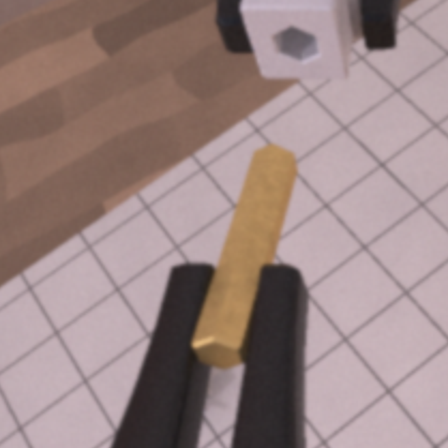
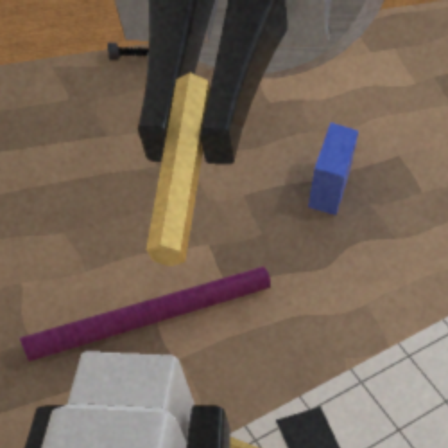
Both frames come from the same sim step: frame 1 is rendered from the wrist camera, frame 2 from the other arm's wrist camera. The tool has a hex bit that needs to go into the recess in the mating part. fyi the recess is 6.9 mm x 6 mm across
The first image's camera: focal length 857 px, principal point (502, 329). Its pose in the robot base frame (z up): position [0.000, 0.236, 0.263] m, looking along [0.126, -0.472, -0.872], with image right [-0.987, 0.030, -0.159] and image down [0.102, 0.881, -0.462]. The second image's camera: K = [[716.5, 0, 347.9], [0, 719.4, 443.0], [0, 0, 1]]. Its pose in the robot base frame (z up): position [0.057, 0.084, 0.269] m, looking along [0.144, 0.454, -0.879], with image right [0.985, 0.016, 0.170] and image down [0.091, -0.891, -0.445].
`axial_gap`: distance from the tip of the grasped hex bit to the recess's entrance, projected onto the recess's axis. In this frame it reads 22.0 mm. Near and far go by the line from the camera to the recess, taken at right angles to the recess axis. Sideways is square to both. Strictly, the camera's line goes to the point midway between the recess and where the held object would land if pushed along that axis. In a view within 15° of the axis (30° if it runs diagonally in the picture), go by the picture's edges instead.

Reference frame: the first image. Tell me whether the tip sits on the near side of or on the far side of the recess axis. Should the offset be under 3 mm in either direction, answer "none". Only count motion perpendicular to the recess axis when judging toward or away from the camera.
none
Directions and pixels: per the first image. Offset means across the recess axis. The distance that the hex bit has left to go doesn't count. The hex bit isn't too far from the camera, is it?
No, it isn't.
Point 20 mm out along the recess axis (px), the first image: (279, 154)
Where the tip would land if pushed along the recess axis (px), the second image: (138, 375)
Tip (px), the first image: (276, 159)
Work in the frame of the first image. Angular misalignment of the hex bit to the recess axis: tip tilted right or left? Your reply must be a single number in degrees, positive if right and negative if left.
5
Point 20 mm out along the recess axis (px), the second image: (166, 274)
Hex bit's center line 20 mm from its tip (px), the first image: (244, 268)
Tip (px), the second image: (165, 257)
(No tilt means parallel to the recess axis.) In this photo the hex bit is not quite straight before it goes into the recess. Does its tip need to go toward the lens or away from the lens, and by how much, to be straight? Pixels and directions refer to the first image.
Toward the lens, 11°
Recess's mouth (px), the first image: (296, 45)
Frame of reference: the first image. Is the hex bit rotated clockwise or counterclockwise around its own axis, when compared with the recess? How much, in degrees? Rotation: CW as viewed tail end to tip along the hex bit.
1 degree clockwise
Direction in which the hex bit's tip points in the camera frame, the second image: [-0.08, 0.96, -0.28]
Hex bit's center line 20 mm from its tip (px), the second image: (183, 150)
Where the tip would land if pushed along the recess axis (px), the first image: (295, 38)
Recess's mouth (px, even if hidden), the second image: (142, 381)
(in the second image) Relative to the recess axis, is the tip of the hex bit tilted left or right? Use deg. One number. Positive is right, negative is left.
3
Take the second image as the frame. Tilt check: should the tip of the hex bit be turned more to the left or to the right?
left
